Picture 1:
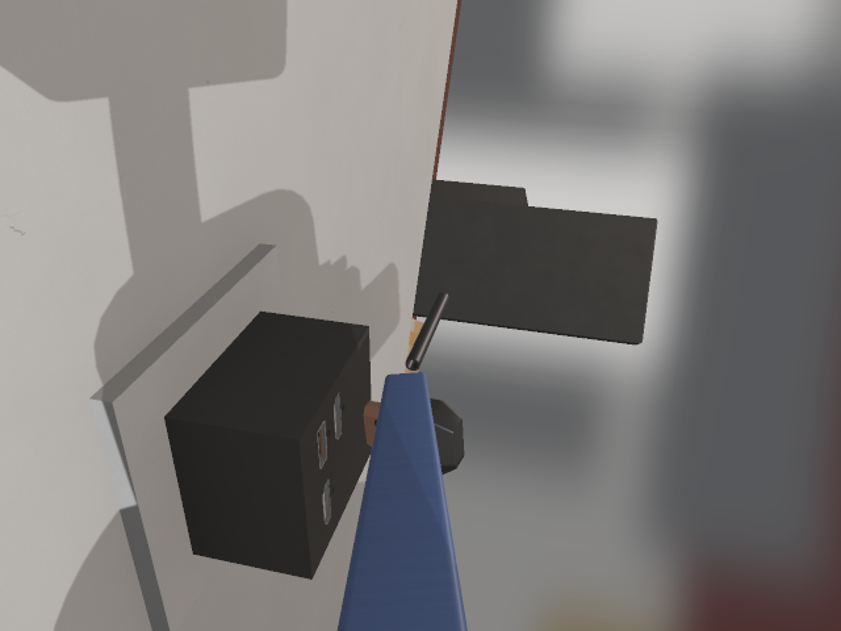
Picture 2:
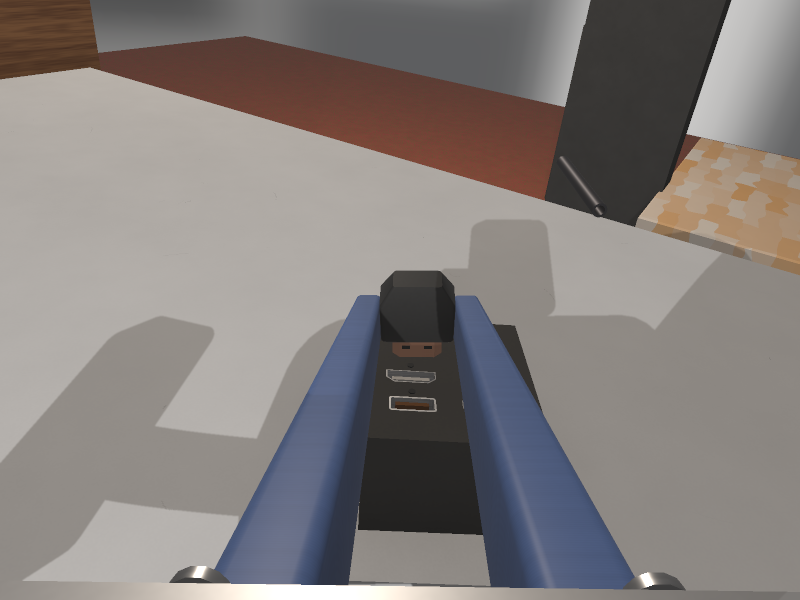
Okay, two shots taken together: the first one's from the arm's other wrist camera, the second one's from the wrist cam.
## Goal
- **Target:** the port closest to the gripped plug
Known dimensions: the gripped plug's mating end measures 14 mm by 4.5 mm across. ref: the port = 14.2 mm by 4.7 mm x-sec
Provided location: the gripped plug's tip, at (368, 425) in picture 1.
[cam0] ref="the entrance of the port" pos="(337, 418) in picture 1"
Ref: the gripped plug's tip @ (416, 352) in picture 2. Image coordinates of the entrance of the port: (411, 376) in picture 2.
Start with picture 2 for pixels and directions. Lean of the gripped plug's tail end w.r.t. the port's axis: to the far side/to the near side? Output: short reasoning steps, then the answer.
Tip at (416, 352)
20 mm back along its center line: (417, 300)
If it were straight, that would be at (424, 292)
The difference has a component of 7.1 px to the near side
At about 1.91 px/mm, that's 7.1 / 1.91 = 3.7 mm
Its tail end leans asin(3.7 / 20) = 11° that way, so its tip points to the far side
So: near side

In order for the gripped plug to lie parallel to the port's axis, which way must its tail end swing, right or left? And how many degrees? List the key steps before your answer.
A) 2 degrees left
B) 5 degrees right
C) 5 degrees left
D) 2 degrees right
Tip at (416, 352)
20 mm back along its center line: (417, 300)
If it were straight, that would be at (424, 292)
The difference has a component of 6.1 px left
At about 3.71 px/mm, that's 6.1 / 3.71 = 1.6 mm
Its tail end leans asin(1.6 / 20) = 5° that way, so its tip points right
So: B
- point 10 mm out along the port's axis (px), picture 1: (371, 423)
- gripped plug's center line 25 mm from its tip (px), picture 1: (449, 442)
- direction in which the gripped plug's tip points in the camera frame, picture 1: [-0.91, -0.12, 0.39]
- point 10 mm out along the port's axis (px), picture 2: (414, 349)
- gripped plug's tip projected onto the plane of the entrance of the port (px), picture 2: (413, 376)
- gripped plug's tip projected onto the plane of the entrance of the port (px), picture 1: (337, 420)

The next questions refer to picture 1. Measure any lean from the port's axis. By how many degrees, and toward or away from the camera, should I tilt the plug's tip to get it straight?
12 degrees, toward the camera.

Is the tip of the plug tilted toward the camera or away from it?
away

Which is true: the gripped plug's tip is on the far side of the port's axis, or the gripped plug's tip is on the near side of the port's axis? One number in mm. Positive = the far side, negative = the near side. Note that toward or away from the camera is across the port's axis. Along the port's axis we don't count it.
0.5

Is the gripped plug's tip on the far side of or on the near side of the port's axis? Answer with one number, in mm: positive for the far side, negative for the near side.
0.5
